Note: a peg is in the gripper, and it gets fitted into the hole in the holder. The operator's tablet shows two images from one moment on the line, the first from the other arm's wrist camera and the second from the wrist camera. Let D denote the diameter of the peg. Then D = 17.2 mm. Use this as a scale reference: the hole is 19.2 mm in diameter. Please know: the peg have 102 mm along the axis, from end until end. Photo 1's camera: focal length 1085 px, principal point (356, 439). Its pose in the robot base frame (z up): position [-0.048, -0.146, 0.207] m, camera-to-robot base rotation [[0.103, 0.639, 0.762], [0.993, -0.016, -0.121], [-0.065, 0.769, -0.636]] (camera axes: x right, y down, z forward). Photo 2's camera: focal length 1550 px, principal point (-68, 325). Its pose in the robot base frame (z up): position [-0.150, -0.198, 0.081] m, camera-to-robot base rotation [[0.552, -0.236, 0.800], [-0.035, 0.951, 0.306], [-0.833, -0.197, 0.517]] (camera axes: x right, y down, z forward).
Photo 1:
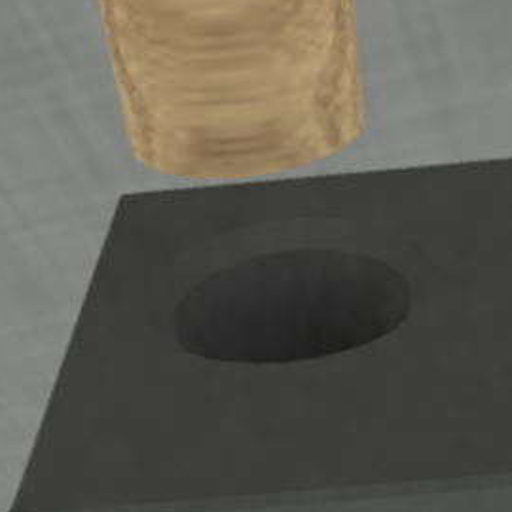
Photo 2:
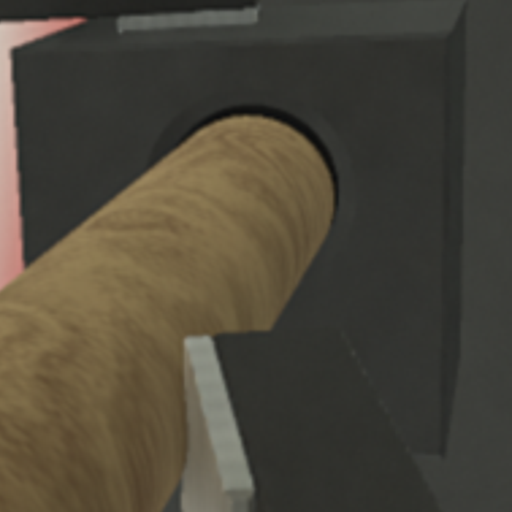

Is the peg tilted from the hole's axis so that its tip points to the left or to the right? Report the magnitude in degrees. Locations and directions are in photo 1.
0°
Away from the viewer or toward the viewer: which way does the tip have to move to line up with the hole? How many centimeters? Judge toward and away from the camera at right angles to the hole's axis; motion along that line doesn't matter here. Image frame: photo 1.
Toward, 0.21 cm
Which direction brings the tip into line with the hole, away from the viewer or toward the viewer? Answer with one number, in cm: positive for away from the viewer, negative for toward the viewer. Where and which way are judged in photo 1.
-0.21
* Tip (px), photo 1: (247, 128)
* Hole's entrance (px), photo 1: (289, 282)
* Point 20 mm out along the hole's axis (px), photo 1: (253, 21)
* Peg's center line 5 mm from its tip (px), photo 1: (236, 60)
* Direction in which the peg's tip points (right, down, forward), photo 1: [0.08, 0.79, 0.61]
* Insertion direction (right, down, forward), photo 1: [0.09, 0.80, 0.60]
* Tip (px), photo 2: (247, 201)
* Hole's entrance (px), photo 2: (247, 194)
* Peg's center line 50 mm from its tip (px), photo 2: (124, 340)
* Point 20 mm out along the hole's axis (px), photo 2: (213, 234)
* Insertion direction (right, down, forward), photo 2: [0.35, -0.28, 0.90]
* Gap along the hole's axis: 1.19 cm
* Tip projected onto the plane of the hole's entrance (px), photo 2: (265, 178)
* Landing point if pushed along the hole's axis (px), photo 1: (268, 272)
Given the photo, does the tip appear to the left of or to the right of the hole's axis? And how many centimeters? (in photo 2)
Right, 0.18 cm
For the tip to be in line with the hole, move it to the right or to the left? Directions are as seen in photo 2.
Left
